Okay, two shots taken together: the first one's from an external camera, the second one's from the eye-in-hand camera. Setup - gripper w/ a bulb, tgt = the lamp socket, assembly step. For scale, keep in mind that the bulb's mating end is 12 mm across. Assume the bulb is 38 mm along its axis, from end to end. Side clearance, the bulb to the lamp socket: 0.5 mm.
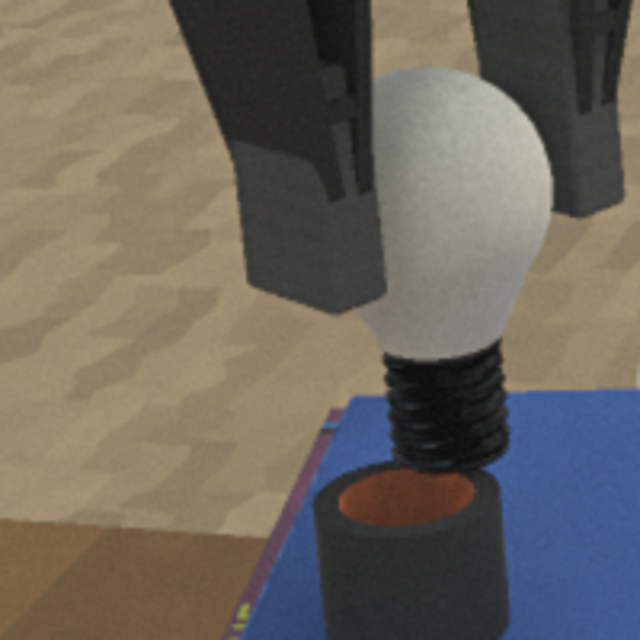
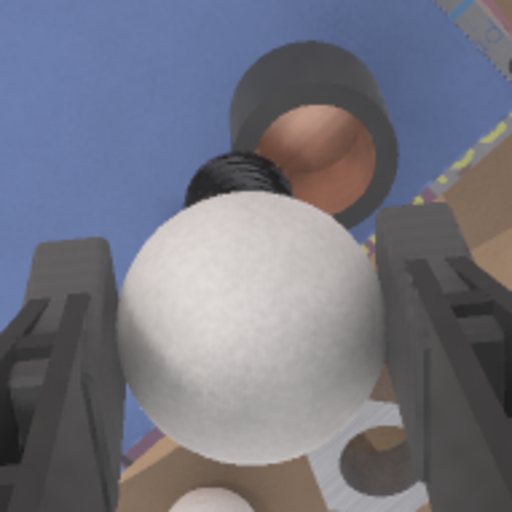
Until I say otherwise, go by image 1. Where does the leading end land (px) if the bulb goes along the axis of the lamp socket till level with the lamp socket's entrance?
[452, 459]

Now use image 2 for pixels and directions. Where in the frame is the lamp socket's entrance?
[315, 162]

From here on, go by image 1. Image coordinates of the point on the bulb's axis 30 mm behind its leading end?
[422, 157]

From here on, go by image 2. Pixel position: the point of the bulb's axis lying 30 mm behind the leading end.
[253, 350]

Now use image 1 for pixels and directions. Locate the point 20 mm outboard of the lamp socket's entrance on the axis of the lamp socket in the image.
[388, 296]

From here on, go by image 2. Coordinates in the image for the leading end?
[238, 200]

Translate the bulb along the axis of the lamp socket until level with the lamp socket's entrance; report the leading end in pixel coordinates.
[238, 197]

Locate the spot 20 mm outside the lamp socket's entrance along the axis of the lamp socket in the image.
[332, 251]

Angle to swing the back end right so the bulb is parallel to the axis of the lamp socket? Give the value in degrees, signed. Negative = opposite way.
-1

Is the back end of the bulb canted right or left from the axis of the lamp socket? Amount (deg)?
right, 1°

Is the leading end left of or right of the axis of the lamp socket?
left

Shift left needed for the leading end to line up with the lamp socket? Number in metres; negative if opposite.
-0.0086

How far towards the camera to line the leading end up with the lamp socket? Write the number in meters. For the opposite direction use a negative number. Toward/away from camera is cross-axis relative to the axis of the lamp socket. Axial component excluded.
0.0027

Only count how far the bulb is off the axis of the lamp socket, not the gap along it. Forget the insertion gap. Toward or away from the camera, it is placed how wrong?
Too far away from the camera

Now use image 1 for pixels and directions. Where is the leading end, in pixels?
[451, 451]

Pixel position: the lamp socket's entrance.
[406, 496]

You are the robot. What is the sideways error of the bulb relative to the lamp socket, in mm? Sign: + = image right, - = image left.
+4.7 mm
